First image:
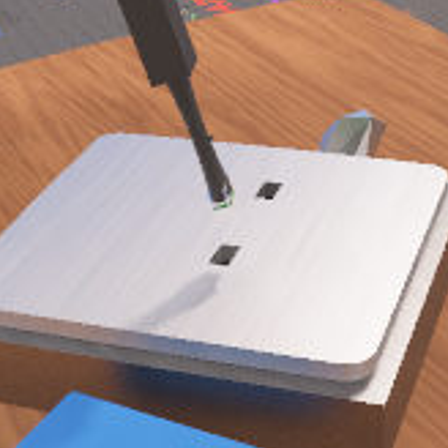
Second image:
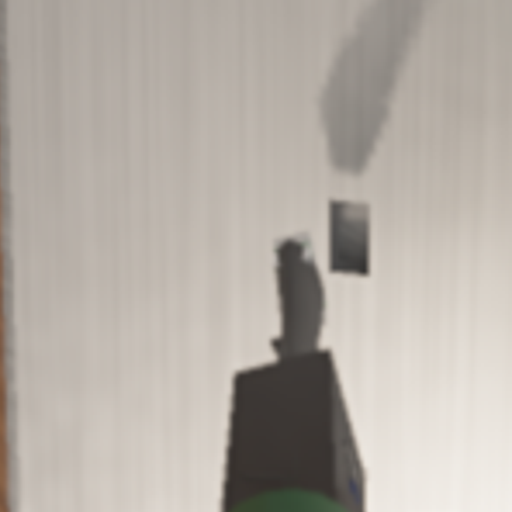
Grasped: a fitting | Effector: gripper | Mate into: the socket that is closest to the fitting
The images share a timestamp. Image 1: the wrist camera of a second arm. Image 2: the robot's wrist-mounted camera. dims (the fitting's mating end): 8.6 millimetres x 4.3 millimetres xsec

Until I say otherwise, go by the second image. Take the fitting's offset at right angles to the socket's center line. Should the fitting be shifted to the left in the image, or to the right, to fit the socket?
It should be shifted to the right.
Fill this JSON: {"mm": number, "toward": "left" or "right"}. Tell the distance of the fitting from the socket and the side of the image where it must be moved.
{"mm": 2.6, "toward": "right"}
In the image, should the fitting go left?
No
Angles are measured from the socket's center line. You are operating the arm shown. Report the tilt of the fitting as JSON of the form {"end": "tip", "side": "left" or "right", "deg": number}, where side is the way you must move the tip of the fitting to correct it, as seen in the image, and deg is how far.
{"end": "tip", "side": "right", "deg": 17}
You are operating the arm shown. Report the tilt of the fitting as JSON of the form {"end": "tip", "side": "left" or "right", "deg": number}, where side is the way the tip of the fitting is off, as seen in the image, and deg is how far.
{"end": "tip", "side": "left", "deg": 17}
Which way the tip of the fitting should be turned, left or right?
It should be turned to the right.
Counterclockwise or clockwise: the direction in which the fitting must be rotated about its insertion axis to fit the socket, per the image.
clockwise
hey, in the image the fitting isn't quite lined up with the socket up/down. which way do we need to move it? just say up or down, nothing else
down
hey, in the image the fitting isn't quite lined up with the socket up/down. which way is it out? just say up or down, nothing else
up
